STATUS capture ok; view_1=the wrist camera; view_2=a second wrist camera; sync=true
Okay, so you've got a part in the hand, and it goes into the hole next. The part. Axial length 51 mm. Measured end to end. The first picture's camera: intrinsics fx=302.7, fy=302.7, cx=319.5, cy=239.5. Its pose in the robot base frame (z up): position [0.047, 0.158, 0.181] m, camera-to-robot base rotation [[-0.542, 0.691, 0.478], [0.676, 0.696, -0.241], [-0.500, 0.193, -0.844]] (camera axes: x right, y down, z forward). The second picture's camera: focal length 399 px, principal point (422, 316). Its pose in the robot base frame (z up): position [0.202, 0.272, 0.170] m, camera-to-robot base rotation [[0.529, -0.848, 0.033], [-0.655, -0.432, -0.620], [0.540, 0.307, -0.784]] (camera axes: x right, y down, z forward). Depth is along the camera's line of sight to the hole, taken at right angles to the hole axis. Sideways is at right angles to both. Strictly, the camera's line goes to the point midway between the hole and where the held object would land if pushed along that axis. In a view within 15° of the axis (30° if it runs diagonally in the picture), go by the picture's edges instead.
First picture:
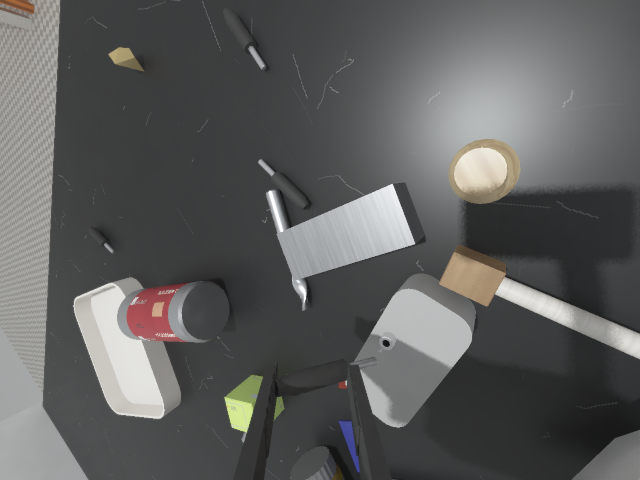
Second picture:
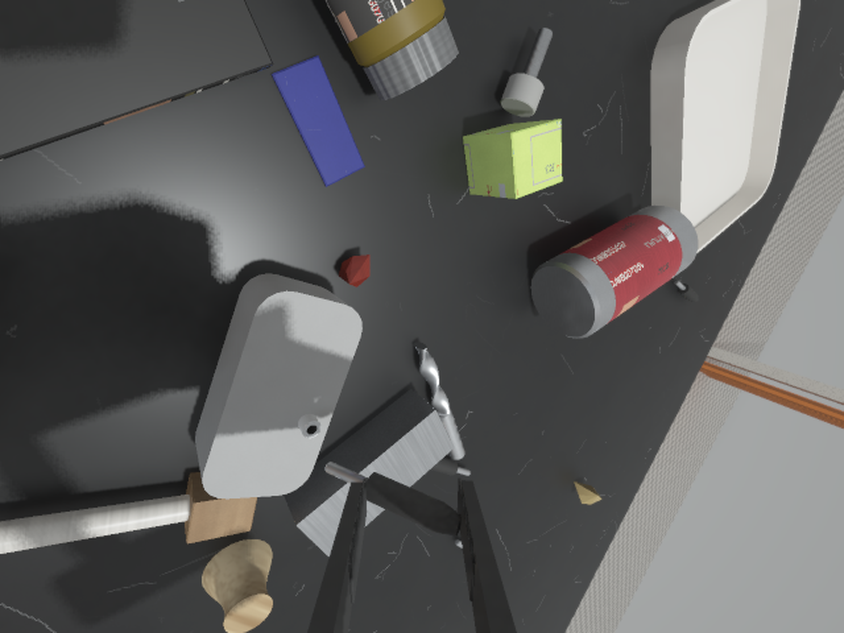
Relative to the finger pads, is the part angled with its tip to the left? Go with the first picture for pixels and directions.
no
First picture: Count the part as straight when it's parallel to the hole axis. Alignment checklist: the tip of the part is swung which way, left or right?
right
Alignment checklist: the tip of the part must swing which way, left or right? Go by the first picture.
left
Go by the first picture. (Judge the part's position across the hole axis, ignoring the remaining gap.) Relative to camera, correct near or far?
Far
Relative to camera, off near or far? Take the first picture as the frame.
Near
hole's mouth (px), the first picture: (386, 343)
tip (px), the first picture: (375, 360)
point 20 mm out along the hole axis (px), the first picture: (373, 363)
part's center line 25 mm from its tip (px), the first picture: (331, 373)
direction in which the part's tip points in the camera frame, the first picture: [0.88, -0.03, 0.48]
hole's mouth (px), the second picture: (311, 429)
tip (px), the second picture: (327, 466)
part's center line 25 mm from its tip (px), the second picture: (387, 493)
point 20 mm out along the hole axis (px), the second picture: (329, 458)
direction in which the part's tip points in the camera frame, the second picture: [-0.90, -0.23, 0.37]
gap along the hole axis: 20.7 mm
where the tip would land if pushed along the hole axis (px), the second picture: (309, 435)
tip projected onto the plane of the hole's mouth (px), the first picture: (388, 340)
